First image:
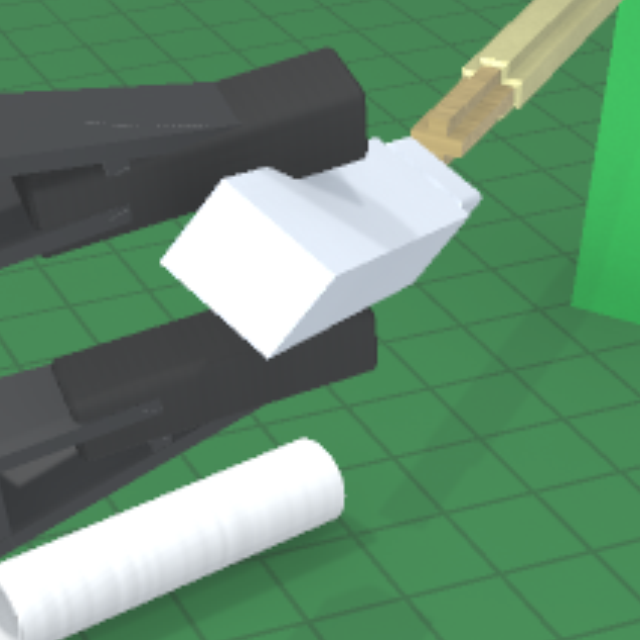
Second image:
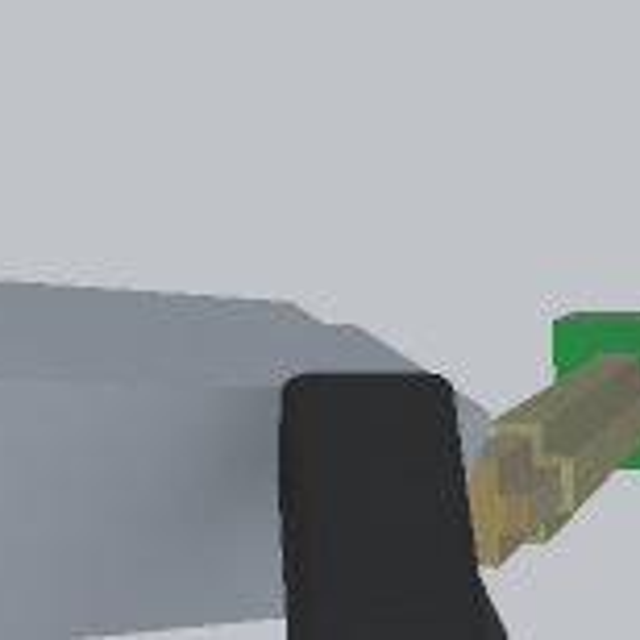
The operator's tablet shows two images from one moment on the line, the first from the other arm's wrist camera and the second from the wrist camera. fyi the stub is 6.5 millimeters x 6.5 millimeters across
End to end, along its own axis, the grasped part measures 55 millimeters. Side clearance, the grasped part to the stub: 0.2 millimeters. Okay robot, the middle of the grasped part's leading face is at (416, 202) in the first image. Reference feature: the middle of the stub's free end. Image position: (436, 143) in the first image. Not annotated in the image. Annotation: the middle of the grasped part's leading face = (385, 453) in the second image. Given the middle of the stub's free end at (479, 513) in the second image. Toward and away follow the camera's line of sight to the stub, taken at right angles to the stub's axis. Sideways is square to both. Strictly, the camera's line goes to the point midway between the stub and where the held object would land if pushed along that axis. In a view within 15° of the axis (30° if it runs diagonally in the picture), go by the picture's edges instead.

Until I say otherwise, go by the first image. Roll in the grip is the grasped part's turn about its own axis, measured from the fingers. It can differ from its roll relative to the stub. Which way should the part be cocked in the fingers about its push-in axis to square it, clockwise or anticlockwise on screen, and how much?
anticlockwise, 29.8°
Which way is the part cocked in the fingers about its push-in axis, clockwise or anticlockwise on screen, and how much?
clockwise, 29.8°
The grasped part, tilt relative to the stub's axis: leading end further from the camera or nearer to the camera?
Further
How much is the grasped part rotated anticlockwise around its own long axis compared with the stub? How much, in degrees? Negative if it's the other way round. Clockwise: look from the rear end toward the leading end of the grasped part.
-27.3
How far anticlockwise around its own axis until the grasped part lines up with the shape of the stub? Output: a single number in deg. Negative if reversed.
27.3
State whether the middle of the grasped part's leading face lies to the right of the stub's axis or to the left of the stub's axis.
Right
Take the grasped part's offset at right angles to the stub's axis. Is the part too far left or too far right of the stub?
right
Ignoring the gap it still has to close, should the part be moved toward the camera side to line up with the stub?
No
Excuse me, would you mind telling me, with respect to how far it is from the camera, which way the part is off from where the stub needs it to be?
Too near the camera
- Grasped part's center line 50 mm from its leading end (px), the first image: (263, 261)
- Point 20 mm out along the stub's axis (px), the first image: (368, 211)
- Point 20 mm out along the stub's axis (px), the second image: (428, 554)
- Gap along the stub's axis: 19.7 mm
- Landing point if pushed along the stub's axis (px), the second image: (439, 424)
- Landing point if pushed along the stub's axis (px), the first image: (480, 135)
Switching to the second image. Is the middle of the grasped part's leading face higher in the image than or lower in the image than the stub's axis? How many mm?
Higher, 5.3 mm
